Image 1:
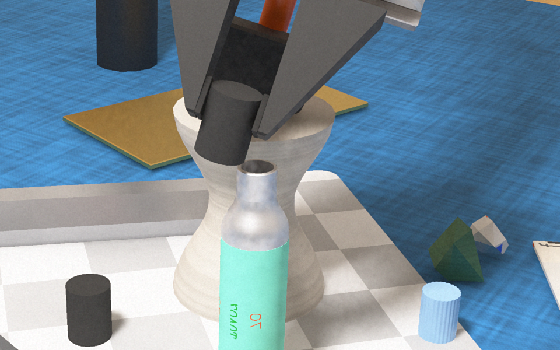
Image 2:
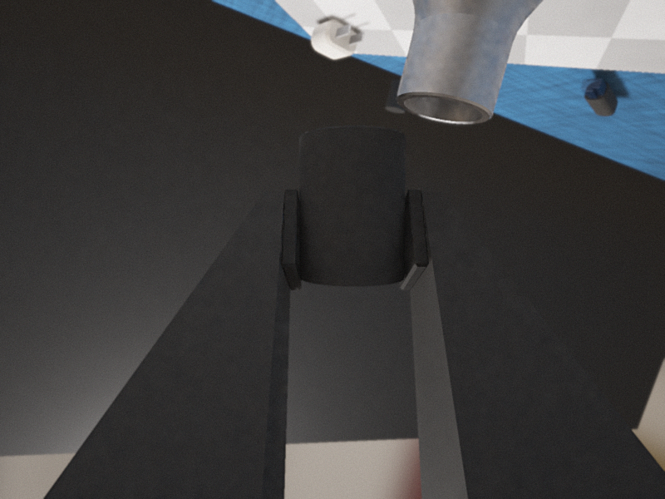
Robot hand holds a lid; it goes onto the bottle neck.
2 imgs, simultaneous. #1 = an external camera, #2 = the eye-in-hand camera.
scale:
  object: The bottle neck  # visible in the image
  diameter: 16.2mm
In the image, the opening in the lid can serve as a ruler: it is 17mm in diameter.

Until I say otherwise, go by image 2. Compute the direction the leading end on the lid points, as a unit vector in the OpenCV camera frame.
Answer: [0.00, -1.00, -0.07]
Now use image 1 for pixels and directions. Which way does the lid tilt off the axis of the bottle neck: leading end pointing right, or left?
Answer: left
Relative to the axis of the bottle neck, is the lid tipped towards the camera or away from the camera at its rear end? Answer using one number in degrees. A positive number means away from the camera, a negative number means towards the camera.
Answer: 1.3
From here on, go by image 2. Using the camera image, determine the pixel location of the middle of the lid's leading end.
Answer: (352, 137)
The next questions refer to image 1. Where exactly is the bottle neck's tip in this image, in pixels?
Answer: (257, 166)
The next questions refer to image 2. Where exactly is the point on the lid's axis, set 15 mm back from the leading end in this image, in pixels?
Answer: (351, 216)
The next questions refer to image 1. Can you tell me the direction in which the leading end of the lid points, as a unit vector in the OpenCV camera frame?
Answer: [-0.28, 0.89, 0.37]
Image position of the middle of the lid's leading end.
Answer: (219, 154)
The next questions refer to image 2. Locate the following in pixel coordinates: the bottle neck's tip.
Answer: (442, 110)
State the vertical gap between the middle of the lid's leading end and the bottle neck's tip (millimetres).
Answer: 6.8
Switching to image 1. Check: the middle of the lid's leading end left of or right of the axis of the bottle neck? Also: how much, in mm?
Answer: 15.0 mm left
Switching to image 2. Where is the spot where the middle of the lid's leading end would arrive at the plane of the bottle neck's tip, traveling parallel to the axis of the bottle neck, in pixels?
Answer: (360, 101)
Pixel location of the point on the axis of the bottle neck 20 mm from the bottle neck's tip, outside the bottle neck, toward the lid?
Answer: (412, 223)
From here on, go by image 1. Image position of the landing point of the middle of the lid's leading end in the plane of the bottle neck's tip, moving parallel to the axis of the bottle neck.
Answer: (219, 170)
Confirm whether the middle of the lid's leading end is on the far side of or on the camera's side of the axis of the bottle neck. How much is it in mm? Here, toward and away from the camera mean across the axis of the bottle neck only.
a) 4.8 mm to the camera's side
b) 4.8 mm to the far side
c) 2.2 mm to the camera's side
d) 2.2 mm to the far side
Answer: a
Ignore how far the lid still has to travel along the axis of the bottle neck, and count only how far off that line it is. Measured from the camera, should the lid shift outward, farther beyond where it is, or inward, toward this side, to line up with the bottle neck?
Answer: Outward
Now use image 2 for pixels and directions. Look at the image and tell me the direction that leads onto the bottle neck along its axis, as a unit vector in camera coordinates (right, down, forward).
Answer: [0.23, -0.96, -0.14]
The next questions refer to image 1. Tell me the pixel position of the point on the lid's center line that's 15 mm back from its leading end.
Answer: (229, 119)
